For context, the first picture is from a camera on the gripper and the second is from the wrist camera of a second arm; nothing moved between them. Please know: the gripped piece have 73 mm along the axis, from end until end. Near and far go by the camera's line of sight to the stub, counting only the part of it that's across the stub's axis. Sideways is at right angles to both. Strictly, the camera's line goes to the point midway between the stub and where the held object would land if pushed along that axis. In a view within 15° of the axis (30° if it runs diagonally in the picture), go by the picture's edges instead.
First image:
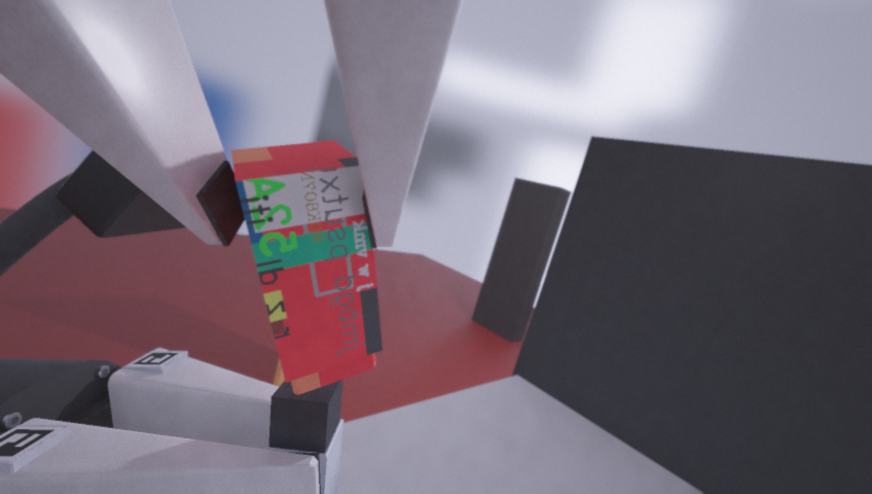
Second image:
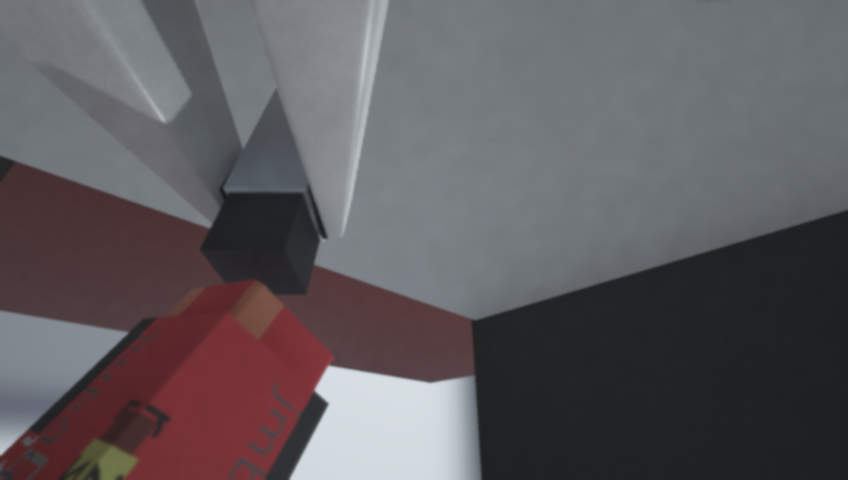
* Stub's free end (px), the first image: (309, 385)
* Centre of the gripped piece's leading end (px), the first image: (328, 355)
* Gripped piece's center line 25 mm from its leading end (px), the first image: (318, 299)
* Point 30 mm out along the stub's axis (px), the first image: (314, 306)
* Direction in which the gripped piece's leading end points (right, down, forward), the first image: [0.00, 0.89, 0.46]
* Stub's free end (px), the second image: (257, 274)
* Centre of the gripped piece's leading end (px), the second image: (263, 322)
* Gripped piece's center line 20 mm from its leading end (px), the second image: (202, 401)
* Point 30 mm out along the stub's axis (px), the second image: (211, 399)
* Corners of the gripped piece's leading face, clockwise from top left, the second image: (190, 288), (257, 277), (337, 358), (267, 355)
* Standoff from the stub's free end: 10.7 mm
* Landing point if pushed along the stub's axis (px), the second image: (275, 285)
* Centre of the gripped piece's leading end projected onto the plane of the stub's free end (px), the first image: (326, 382)
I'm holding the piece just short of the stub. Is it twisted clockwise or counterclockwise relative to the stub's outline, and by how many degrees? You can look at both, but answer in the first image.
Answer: Counterclockwise, 29 degrees.
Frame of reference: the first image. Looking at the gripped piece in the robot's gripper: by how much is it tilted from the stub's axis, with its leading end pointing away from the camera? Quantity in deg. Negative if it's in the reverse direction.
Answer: 16
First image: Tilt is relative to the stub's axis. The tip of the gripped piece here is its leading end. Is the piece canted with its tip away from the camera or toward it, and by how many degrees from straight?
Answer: Tip away from the camera, 16°
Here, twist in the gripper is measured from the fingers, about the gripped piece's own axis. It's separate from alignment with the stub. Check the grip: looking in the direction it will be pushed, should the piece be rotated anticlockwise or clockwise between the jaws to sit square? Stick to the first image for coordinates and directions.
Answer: It should be rotated clockwise between the jaws.
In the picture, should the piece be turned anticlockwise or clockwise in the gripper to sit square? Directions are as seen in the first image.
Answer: clockwise
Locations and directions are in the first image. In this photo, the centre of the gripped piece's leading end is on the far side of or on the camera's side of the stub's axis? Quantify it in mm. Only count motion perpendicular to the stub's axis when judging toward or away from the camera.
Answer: 1.4 mm to the far side
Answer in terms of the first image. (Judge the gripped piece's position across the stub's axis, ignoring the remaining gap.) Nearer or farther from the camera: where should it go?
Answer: nearer
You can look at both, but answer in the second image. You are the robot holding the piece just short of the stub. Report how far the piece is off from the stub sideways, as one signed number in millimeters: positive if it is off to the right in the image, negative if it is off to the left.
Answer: +5.0 mm
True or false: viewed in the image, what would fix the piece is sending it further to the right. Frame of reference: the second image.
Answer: False
